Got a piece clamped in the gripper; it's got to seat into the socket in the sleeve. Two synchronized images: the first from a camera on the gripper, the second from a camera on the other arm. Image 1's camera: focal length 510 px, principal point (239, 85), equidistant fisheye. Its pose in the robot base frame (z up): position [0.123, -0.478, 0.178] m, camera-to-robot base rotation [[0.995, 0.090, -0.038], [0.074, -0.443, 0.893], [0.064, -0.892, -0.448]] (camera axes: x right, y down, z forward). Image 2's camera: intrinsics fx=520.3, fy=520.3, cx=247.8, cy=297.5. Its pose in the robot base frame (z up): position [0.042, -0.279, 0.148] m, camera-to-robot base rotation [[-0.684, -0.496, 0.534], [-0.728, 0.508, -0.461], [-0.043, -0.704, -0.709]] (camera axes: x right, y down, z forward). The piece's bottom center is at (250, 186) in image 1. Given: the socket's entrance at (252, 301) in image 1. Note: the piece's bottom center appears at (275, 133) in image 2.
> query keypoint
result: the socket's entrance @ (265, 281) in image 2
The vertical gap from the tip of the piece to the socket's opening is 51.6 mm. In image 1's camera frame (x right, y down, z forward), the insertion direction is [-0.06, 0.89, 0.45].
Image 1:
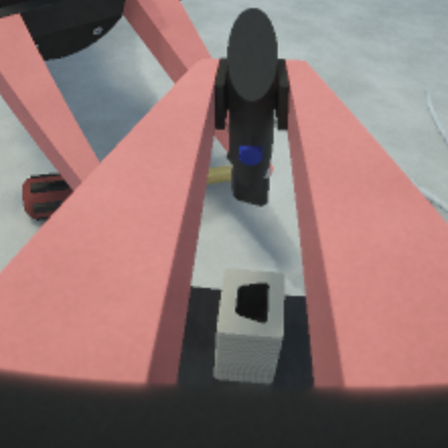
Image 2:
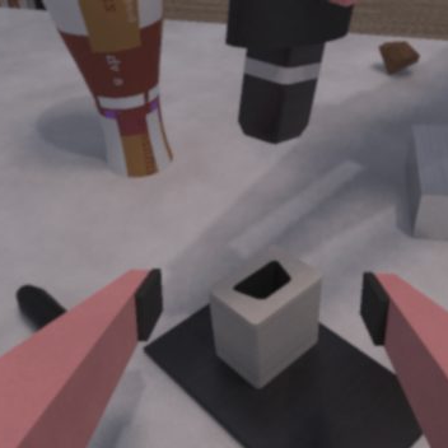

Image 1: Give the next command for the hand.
Tilt the piece's top 2.6° right and 11.1° to the far side, pivoting on its bottom. Roll it 2.9° clockwise, as seen from its top. Shift the piece 4.8 mm right. Then slide it straight in.
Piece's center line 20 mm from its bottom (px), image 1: (251, 136)
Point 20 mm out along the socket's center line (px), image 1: (257, 263)
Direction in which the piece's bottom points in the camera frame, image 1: [0.00, 0.79, 0.61]
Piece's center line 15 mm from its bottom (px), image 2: (286, 68)
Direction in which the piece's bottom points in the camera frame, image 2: [-0.13, 0.76, 0.63]
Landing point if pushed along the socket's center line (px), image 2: (276, 289)
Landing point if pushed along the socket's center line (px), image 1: (238, 299)

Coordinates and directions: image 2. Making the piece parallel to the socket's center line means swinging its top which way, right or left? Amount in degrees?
9.9° left

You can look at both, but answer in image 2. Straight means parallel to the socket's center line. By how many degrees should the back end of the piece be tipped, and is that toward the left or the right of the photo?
9.9°, toward the left.

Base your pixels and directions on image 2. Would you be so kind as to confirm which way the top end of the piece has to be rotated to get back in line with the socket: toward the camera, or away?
Toward
